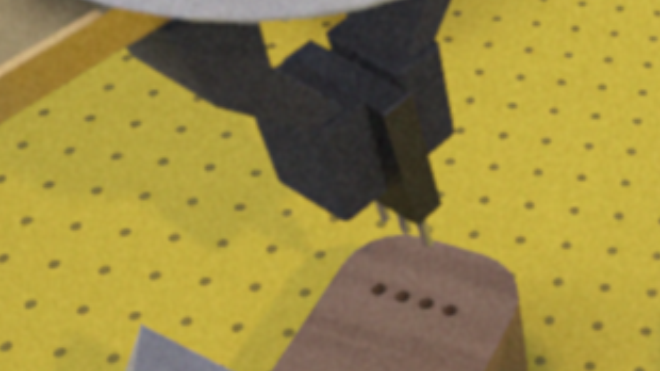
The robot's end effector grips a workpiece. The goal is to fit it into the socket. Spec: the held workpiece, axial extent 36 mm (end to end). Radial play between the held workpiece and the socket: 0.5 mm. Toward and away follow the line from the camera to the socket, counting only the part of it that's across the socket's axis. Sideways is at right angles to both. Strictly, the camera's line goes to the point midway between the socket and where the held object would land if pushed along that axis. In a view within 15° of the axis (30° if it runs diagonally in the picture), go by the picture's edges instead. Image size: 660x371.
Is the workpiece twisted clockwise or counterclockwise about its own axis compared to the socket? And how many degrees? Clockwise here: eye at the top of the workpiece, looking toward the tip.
Clockwise, 17°
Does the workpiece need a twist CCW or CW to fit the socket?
It needs a 17° twist CCW.
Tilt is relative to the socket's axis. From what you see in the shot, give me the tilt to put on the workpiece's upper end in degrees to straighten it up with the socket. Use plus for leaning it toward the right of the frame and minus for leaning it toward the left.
2°
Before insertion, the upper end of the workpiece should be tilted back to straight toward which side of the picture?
Right
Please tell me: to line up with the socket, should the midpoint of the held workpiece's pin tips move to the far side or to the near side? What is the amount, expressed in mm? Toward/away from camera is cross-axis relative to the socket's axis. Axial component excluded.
Far side, 0.2 mm
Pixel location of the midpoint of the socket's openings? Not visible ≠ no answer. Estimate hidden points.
[414, 298]
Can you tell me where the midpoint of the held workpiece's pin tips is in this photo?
[395, 223]
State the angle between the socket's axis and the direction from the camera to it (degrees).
37°
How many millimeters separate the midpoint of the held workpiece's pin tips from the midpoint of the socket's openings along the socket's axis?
23.8 mm
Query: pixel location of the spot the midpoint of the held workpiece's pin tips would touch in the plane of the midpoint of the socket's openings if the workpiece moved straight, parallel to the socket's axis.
[416, 299]
